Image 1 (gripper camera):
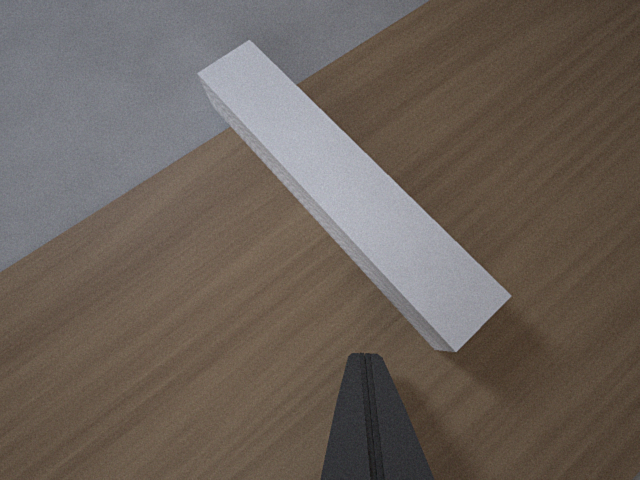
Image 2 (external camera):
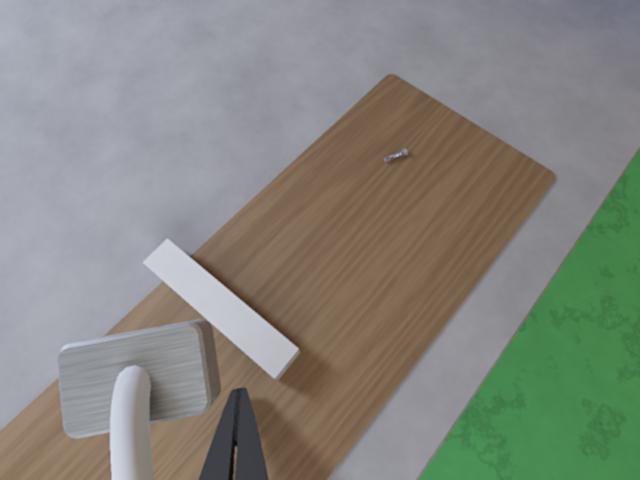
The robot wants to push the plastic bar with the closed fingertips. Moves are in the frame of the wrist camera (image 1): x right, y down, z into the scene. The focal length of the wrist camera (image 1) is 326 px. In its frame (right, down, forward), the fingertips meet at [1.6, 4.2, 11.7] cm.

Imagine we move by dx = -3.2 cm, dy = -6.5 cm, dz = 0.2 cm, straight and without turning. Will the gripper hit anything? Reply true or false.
false
